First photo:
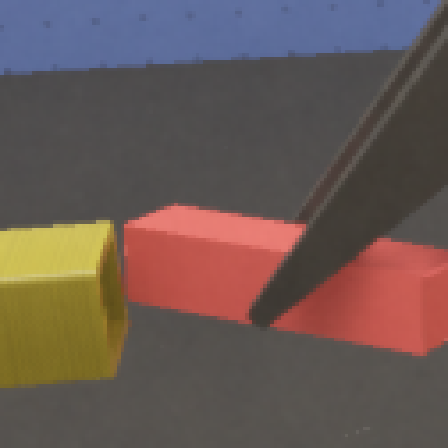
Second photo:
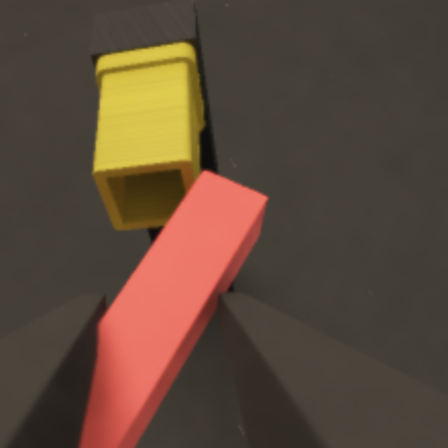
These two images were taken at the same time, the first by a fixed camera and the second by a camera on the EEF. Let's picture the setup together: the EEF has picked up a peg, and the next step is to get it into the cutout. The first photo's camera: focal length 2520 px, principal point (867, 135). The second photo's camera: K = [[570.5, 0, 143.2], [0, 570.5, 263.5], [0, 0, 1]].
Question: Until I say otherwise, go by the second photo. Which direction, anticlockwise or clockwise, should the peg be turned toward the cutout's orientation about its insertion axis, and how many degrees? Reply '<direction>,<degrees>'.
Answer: anticlockwise,10
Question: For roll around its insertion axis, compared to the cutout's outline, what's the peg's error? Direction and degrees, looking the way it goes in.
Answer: Clockwise 10°
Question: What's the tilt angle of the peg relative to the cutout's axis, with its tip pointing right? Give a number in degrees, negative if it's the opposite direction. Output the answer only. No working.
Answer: +30
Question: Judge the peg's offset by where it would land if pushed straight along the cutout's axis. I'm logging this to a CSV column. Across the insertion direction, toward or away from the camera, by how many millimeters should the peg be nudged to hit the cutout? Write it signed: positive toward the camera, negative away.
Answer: -2.6
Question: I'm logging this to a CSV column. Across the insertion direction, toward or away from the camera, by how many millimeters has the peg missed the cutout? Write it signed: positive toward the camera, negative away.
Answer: 2.6
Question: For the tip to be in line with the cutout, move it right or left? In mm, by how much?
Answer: 22.7 mm left
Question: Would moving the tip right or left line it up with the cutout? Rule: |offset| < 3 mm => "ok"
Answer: Left
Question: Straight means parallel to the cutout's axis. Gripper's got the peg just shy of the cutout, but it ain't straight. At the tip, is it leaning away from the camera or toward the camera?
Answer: Toward
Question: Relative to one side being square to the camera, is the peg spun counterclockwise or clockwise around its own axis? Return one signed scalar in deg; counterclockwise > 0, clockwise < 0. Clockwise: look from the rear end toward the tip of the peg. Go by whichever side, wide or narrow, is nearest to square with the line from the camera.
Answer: +14
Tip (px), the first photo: (148, 251)
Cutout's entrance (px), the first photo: (112, 299)
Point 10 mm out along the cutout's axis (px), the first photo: (159, 295)
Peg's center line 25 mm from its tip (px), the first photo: (240, 267)
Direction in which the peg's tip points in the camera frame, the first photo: [-0.92, -0.13, 0.37]
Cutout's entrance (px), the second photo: (149, 197)
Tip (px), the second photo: (233, 202)
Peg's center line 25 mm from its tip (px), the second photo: (188, 274)
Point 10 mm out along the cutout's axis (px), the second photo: (149, 226)
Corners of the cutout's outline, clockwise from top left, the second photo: (105, 177), (180, 168), (191, 216), (122, 223)
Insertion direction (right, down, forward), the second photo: [0.02, -0.83, 0.56]
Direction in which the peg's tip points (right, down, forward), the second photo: [0.52, -0.76, 0.39]
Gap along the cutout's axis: 4.8 mm
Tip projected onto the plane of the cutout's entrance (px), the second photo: (232, 188)
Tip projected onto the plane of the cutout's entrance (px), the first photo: (126, 253)
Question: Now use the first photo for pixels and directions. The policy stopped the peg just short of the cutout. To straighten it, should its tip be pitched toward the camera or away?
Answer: Its tip should be pitched toward the camera.
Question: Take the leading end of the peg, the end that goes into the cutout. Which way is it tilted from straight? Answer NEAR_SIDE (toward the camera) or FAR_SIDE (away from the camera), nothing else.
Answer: FAR_SIDE
